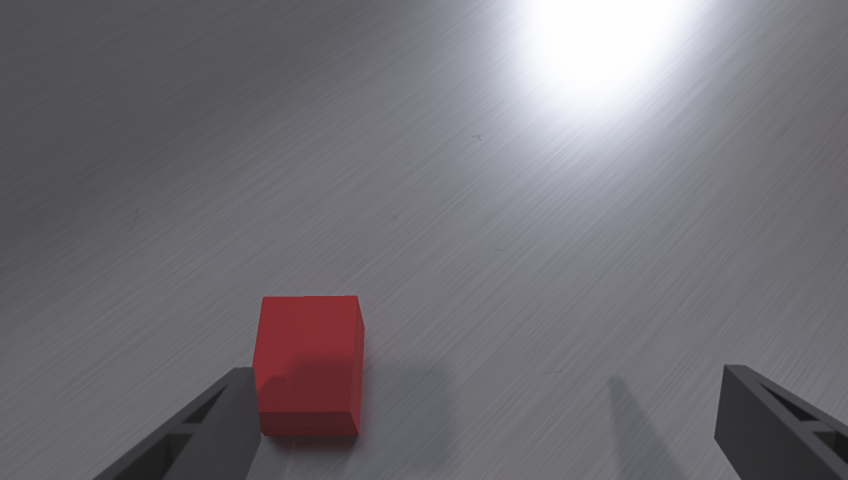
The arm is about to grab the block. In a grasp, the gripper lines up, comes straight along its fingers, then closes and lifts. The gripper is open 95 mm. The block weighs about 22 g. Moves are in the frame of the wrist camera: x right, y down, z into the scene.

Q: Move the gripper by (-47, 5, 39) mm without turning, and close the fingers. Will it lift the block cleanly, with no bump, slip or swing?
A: No.

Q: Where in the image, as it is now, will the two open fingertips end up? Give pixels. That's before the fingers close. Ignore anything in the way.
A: (124, 385) and (475, 384)

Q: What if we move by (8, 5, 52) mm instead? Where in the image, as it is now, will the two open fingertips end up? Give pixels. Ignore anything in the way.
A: (331, 373) and (660, 372)

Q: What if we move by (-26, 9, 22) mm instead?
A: (175, 416) and (567, 414)
